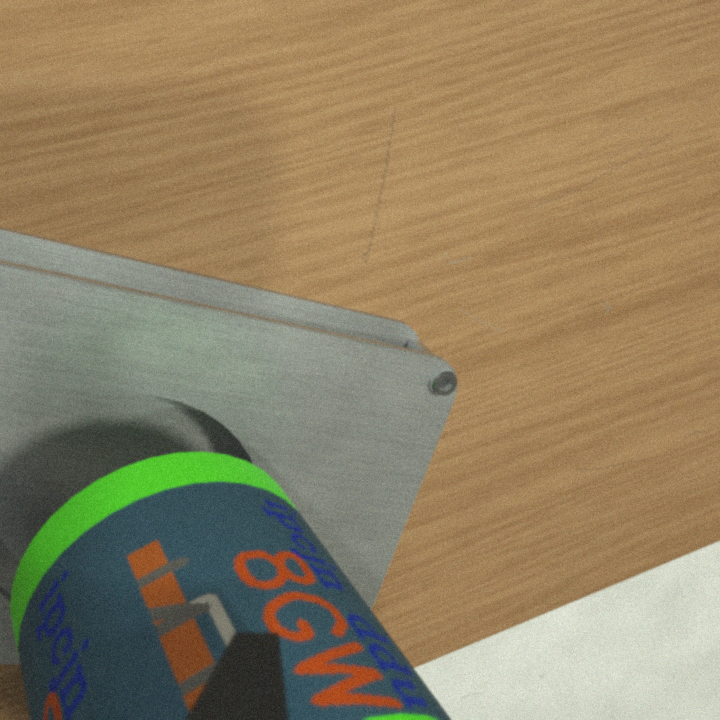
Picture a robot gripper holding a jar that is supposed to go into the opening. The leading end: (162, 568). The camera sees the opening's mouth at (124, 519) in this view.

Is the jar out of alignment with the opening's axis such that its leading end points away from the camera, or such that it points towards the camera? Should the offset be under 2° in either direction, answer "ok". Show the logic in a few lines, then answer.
If it were straight, the jar would be seen about 38° from end-on
It's seen about 43° from end-on
Its rear end leans 43 - 38 = 5° away from the camera, so its leading end points towards the camera
Answer: Towards
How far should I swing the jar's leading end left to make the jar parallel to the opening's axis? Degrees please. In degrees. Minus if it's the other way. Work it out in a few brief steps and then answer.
Leading end at (162, 568)
20 mm back along its center line: (194, 638)
If it were straight, that would be at (172, 639)
The difference has a component of 21.7 px right
At about 5.82 px/mm, that's 21.7 / 5.82 = 3.7 mm
Its rear end leans asin(3.7 / 20) = 11° that way, so its leading end points left
Answer: -11
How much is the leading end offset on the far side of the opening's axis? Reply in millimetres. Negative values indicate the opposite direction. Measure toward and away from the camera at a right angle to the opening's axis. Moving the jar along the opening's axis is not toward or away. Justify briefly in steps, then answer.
Leading end at (162, 568), opening at (124, 519)
Gap along the axis ≈ 20.7 mm
Pushed straight in, it lands at (154, 511)
Its miss has a component of 3.3 px towards the camera
Scale that way ≈ 3.77 px/mm
Offset = 3.3 / 3.77 = 0.9 mm
Answer: -0.9
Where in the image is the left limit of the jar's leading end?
(22, 612)
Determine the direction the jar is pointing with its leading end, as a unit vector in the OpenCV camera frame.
[-0.48, -0.42, 0.77]
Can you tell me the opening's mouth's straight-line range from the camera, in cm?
18.1 cm
